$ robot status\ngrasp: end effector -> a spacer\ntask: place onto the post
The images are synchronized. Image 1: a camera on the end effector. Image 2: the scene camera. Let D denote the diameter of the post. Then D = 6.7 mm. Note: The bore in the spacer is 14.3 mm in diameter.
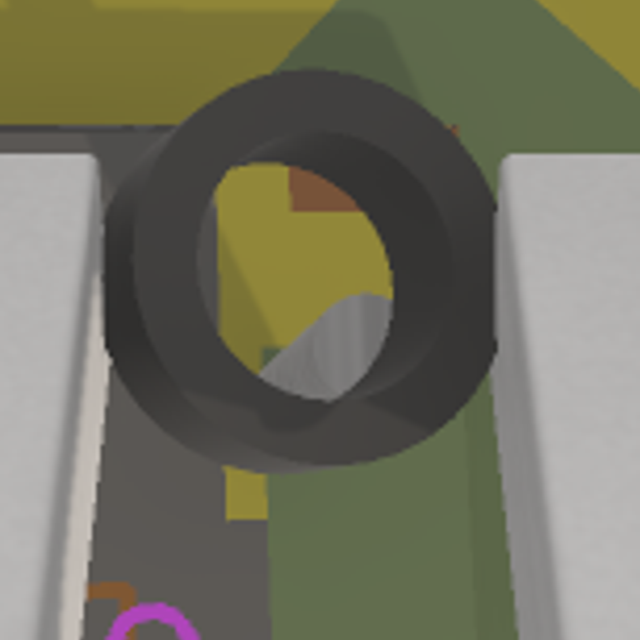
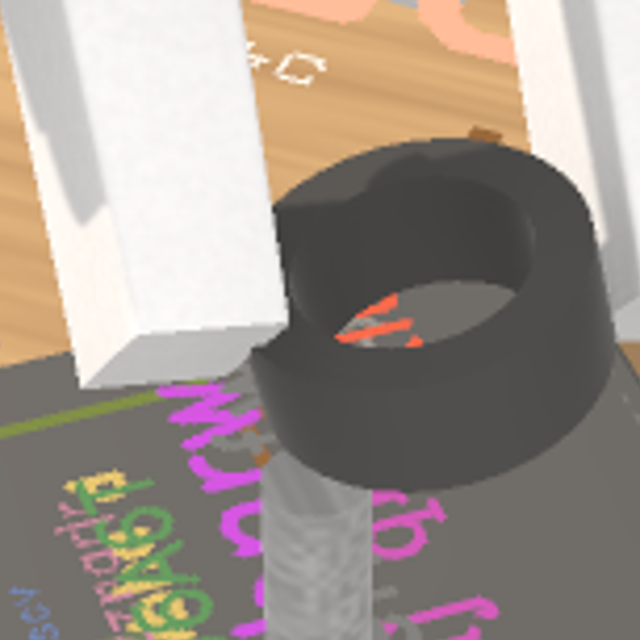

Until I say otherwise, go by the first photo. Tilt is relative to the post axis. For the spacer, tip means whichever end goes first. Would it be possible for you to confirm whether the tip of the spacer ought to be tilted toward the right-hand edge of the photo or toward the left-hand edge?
It ought to be tilted toward the right-hand edge.
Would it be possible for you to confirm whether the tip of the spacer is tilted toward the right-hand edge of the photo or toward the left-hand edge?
It is tilted toward the left-hand edge.
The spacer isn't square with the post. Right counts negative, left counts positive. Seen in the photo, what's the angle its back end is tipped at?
-11°
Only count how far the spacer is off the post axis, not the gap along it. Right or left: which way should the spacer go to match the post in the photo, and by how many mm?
Right, 7 mm
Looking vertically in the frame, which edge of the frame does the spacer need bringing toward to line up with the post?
The bottom edge
